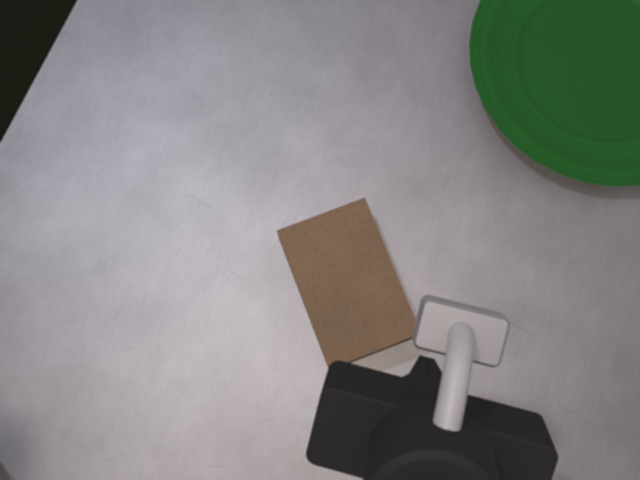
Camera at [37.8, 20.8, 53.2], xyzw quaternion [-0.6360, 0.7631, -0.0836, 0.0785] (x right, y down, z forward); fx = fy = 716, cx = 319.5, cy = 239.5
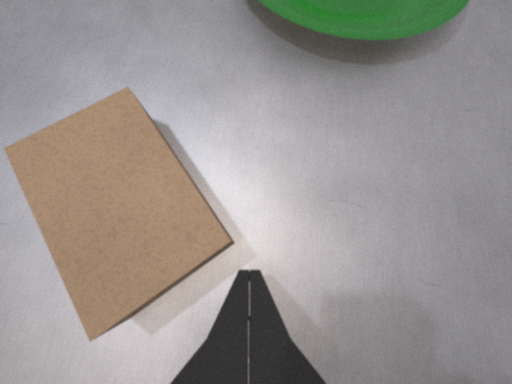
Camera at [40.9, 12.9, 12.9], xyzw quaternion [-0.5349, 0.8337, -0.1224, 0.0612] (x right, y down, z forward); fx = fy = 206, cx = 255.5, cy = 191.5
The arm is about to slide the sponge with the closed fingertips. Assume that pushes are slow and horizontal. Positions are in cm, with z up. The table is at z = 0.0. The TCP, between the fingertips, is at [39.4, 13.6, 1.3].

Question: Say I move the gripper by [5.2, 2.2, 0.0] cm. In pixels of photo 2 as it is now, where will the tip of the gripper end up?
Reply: [176, 208]

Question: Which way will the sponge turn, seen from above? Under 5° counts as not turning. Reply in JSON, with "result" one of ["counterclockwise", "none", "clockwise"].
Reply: {"result": "counterclockwise"}

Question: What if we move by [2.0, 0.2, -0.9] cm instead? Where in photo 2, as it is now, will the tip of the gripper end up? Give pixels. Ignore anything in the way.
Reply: [233, 247]
